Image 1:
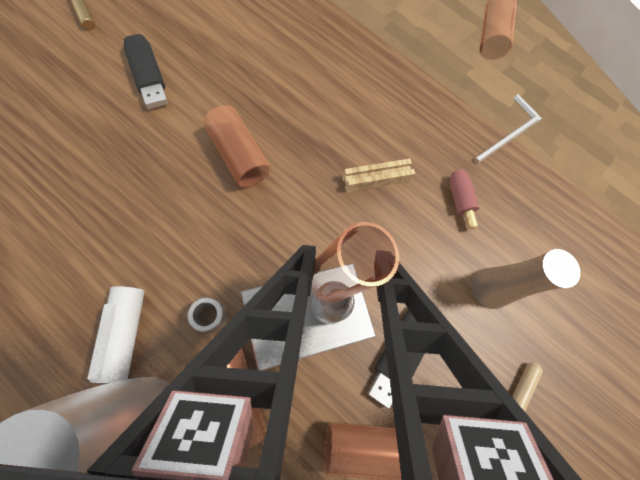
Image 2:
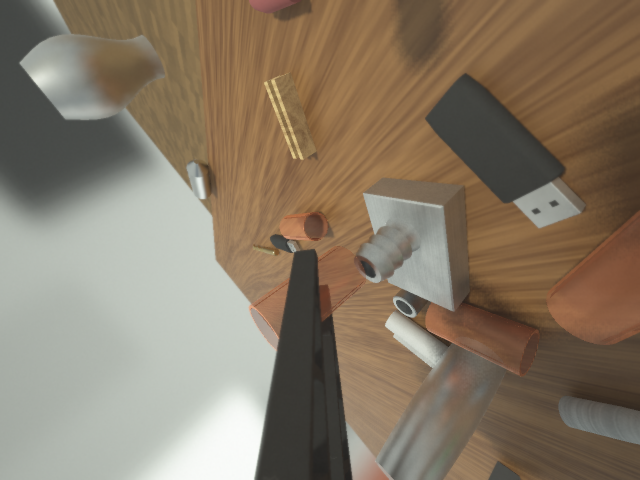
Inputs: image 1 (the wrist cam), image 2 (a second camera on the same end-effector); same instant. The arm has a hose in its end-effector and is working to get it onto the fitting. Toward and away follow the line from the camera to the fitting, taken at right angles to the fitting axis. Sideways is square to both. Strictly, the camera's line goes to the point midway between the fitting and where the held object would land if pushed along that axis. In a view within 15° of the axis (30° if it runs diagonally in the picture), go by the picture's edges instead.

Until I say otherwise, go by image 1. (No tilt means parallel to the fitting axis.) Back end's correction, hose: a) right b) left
b
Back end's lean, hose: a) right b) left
a
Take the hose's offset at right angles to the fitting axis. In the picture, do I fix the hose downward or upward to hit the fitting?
Fix it downward in the picture.
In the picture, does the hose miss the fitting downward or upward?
It misses upward in the picture.
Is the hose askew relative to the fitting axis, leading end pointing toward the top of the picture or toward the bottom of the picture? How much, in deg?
0°
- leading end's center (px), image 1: (330,278)
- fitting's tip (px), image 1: (336,299)
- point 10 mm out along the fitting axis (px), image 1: (340,295)
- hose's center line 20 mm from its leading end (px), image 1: (345,268)
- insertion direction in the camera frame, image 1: [-0.10, 0.30, 0.95]
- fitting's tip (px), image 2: (366,269)
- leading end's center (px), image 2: (347,266)
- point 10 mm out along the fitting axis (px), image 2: (350,285)
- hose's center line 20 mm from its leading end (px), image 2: (312,293)
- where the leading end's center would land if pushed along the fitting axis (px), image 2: (351,263)
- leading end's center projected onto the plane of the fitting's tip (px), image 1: (329,279)
